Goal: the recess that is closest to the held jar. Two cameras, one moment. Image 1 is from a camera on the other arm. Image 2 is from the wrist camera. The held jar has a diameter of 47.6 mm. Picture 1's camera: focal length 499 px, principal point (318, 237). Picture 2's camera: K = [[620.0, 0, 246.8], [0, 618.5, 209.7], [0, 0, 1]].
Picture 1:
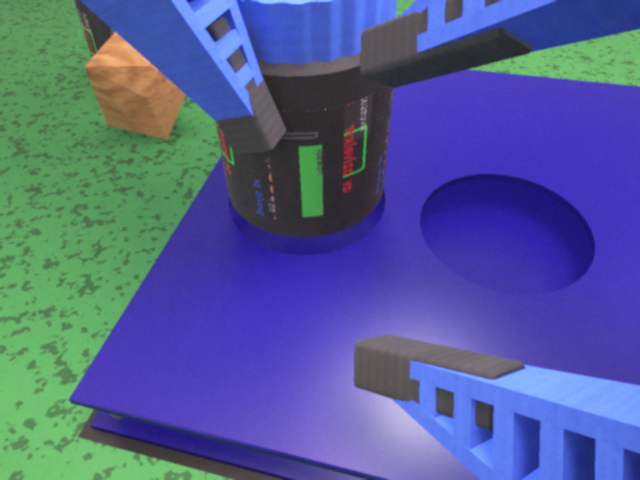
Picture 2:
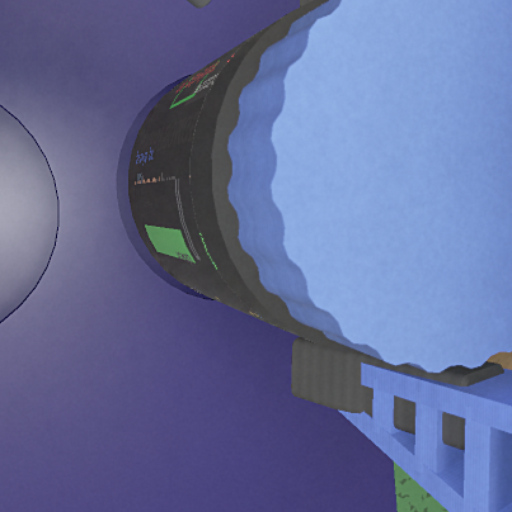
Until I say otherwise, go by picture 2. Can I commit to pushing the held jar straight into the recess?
Yes. It's lined up and straight, so push it straight in.
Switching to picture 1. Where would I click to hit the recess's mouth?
(307, 196)
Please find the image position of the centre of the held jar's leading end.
(306, 186)
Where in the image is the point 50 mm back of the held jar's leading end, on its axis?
(298, 27)
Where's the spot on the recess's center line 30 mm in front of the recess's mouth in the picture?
(302, 115)
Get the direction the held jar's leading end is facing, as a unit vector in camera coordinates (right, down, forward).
[0.02, 0.69, 0.73]
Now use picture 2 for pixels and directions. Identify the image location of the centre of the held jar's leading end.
(240, 183)
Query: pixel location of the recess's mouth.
(232, 185)
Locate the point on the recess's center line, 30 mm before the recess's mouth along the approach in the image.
(297, 180)
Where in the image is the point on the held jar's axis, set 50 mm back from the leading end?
(381, 173)
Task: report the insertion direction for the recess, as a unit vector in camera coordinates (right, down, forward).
[-0.39, -0.01, 0.92]
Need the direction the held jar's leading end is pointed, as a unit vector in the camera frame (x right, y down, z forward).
[-0.38, -0.01, 0.92]
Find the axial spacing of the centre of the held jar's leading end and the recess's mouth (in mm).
4.5 mm
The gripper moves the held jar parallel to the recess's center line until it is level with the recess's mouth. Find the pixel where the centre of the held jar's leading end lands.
(233, 184)
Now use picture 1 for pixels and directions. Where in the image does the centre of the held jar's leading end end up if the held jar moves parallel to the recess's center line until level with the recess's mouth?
(306, 197)
